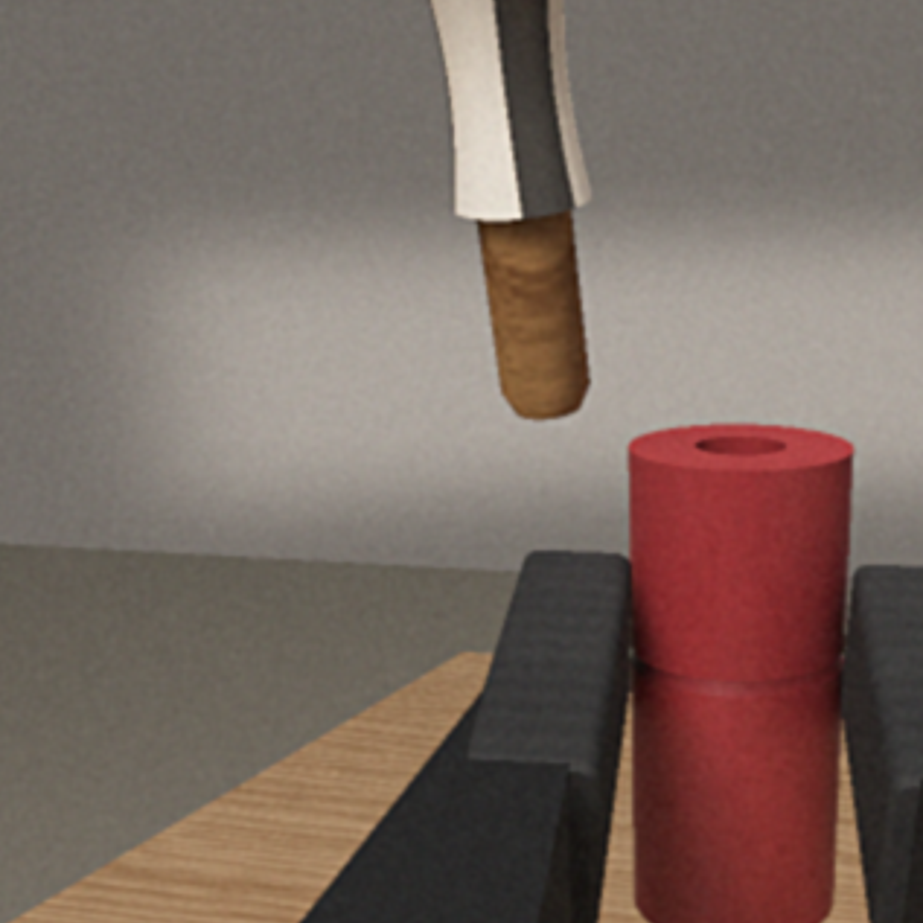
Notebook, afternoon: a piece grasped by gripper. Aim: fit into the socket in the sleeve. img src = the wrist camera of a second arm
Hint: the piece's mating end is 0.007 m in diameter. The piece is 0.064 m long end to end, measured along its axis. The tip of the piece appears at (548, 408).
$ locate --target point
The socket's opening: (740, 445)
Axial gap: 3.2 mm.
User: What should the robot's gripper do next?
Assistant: Tilt the piece's back end 4° to the right and 10° further from the camera, pivoting on its tip. Shift the piece 0.015 m to the right and 0.001 m further from the camera. Then slide it straight in.
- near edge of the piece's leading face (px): (547, 419)
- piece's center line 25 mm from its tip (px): (505, 66)
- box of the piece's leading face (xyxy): [515, 396, 581, 420]
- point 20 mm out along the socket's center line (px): (744, 181)
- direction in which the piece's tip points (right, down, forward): [0.07, 0.86, 0.51]
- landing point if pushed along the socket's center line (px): (549, 447)
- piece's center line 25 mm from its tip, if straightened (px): (537, 62)
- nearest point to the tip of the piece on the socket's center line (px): (741, 406)
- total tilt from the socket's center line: 11°
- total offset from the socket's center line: 0.015 m
